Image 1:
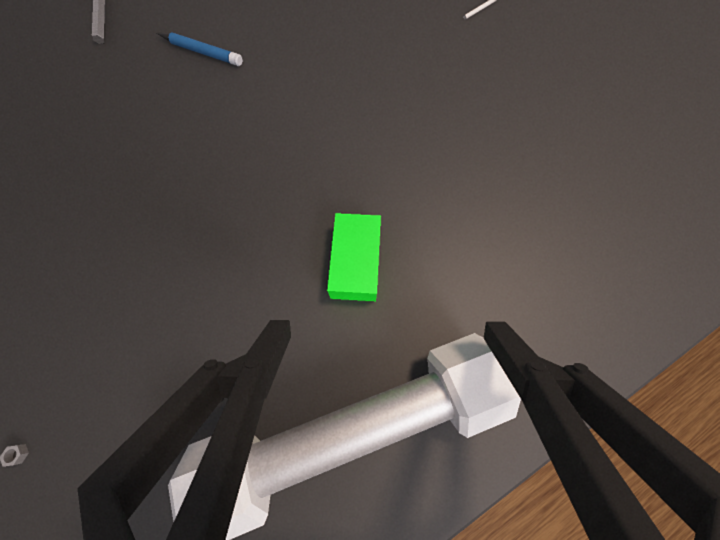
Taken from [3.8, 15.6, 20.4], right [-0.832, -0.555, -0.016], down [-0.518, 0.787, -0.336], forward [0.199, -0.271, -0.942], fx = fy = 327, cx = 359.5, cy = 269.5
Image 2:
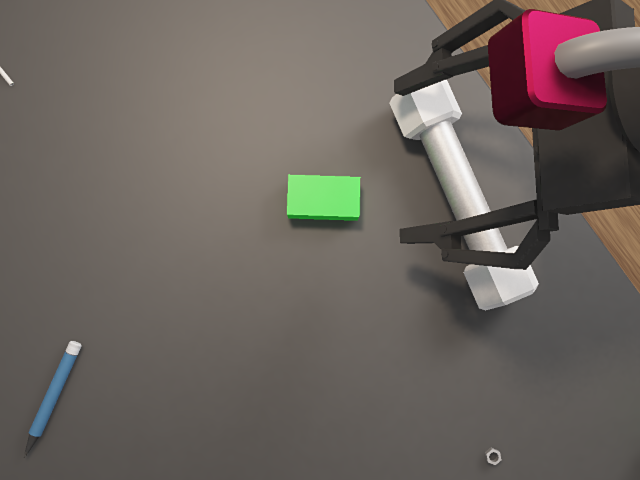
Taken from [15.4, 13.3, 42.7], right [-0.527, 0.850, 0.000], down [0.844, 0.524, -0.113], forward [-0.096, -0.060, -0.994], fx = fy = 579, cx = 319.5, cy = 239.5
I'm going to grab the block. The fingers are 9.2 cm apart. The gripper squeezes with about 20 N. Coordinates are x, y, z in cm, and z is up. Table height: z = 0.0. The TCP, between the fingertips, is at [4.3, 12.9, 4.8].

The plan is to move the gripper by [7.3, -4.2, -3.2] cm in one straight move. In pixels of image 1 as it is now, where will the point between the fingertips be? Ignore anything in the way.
[322, 221]

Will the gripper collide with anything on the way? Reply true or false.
false

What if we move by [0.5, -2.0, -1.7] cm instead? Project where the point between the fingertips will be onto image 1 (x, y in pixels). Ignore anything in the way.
[397, 298]

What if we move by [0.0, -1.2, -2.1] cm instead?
[396, 317]

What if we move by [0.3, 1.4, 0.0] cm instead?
[364, 352]

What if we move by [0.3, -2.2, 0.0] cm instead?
[405, 288]

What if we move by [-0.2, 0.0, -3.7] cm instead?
[385, 341]

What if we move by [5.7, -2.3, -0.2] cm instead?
[318, 235]
